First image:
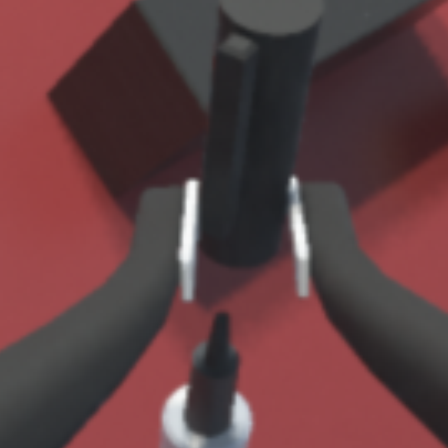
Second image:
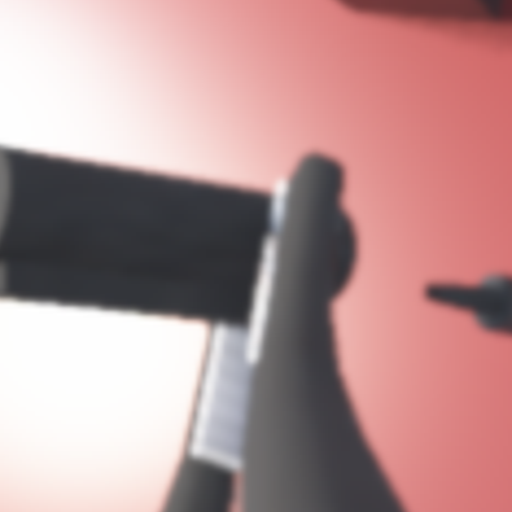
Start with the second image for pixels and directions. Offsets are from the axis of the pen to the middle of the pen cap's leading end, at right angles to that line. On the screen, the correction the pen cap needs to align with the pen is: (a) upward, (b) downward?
(b) downward

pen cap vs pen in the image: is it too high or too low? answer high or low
high

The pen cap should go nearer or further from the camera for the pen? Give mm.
Nearer, 1 mm.
